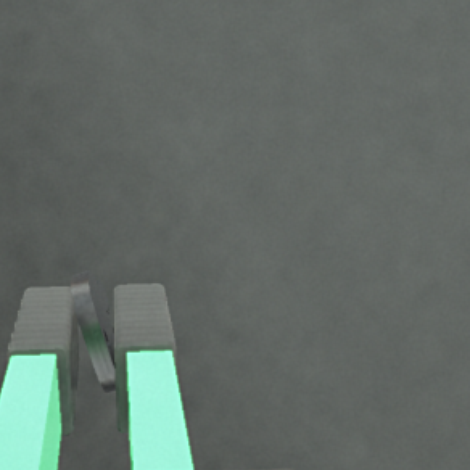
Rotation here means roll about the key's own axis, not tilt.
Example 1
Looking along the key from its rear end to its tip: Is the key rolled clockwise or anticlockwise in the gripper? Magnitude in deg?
16 degrees anticlockwise
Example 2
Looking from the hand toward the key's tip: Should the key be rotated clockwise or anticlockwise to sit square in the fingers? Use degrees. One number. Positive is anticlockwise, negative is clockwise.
-16
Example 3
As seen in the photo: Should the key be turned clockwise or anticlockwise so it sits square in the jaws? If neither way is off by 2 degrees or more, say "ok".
Clockwise
